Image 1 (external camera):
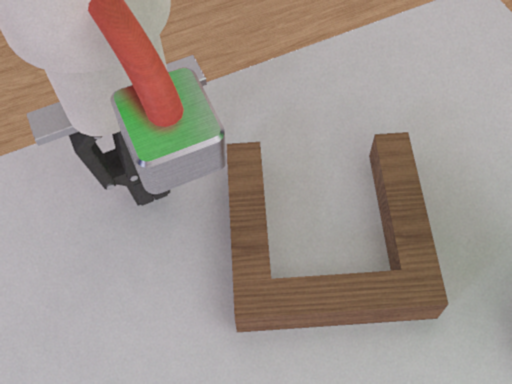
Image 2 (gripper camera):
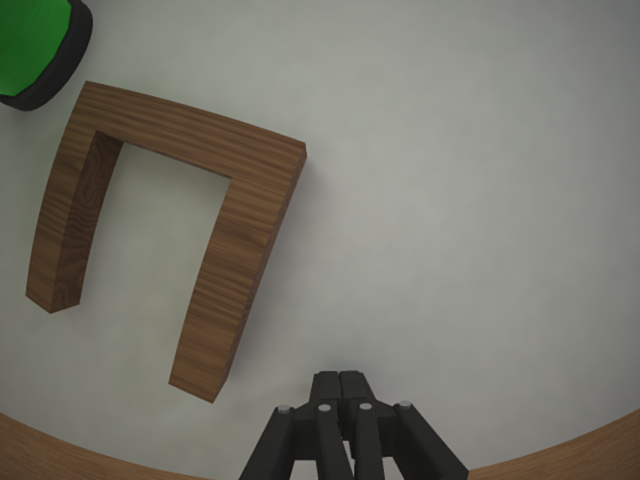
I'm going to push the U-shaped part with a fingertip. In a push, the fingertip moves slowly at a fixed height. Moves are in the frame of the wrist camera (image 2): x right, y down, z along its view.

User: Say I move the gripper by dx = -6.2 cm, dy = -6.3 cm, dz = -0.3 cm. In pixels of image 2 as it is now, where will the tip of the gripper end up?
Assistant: [204, 263]

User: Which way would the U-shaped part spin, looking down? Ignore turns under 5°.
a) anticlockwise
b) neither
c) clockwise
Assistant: b
